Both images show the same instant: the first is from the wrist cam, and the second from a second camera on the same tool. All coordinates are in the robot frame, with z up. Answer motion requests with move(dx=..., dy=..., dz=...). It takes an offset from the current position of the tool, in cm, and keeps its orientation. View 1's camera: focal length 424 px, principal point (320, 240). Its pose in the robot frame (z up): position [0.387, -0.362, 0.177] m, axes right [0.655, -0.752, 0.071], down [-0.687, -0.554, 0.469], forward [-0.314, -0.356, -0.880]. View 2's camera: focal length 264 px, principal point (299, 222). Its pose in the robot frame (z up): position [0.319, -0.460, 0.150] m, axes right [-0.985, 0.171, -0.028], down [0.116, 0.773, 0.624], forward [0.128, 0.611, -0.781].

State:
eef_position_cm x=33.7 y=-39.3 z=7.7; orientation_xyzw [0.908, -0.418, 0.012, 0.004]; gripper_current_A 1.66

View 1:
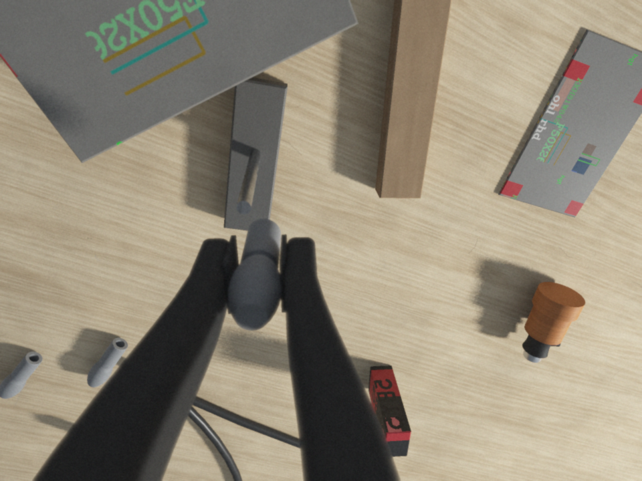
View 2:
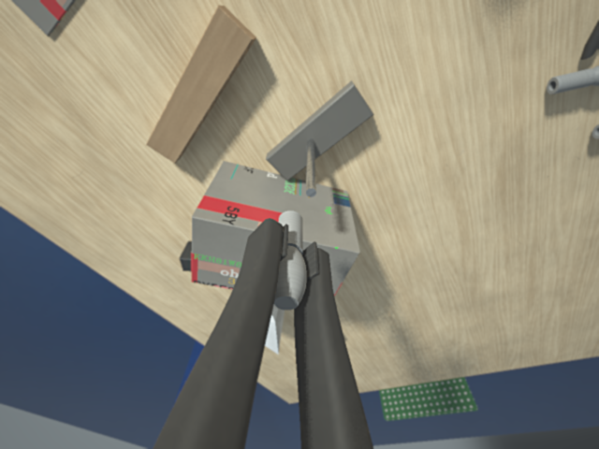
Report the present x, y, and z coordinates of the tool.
x=33.7 y=-39.3 z=7.7
